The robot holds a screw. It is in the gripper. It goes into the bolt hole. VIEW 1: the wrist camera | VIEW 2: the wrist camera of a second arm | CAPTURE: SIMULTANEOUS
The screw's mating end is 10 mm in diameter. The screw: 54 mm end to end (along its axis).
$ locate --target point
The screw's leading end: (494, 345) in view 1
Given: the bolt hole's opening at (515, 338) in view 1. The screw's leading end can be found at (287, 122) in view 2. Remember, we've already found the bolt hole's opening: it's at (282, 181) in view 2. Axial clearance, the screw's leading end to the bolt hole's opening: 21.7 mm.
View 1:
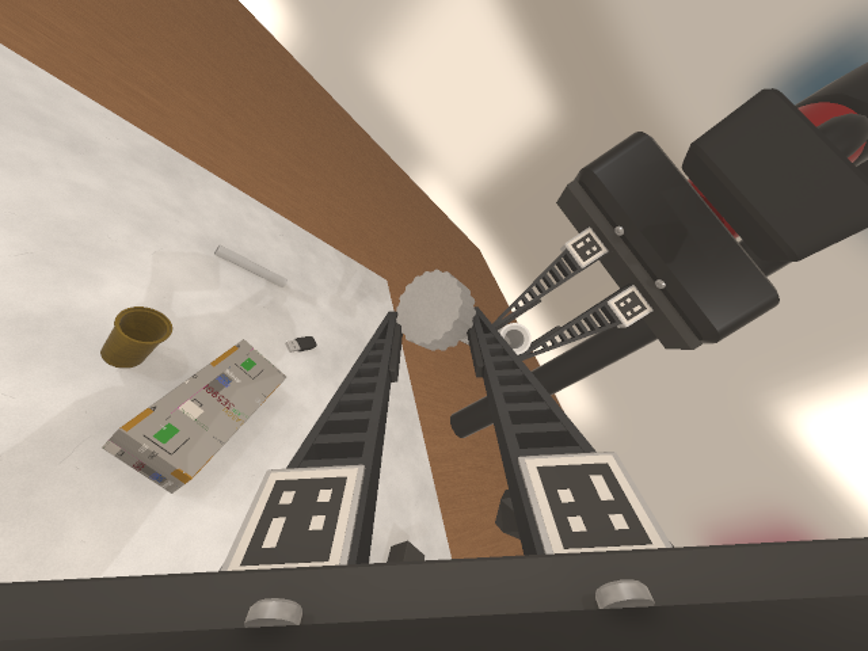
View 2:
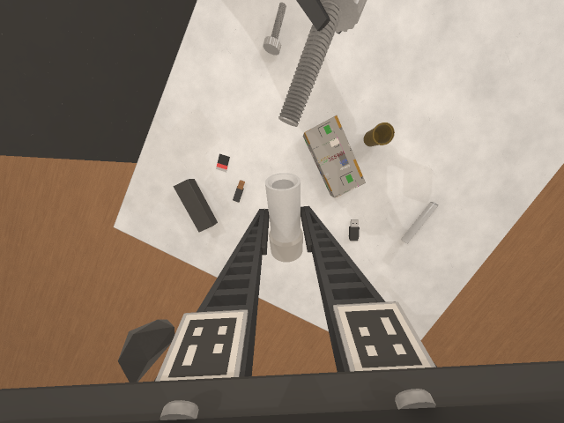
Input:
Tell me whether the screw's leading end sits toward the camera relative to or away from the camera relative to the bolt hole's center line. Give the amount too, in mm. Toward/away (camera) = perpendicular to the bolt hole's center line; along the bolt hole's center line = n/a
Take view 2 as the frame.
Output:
Away, 15.4 mm
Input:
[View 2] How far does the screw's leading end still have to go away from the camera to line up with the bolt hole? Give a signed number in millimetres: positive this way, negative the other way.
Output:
-15.4
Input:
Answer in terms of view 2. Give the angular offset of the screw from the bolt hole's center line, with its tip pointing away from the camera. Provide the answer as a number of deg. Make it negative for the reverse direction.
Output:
-23.3
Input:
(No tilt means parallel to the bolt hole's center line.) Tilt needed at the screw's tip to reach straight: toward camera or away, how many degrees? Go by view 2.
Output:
Away, 23.3°
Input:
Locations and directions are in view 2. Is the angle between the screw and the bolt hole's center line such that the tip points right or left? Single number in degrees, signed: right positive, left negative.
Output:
-25.1
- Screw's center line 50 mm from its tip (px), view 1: (434, 310)
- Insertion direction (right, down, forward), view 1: [0.01, 0.13, 0.99]
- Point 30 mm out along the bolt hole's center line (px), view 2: (278, 110)
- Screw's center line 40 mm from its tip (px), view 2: (325, 24)
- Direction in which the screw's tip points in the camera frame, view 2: [-0.38, 0.89, 0.24]
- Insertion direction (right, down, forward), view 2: [0.06, 0.79, 0.61]
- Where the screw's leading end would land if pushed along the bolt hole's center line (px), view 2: (289, 166)
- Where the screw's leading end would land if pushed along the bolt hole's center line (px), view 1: (486, 348)
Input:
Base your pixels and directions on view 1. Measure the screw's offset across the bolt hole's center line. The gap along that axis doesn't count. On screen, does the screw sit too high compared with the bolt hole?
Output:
No
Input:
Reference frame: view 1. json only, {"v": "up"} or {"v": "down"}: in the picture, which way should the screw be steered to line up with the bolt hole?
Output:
{"v": "up"}
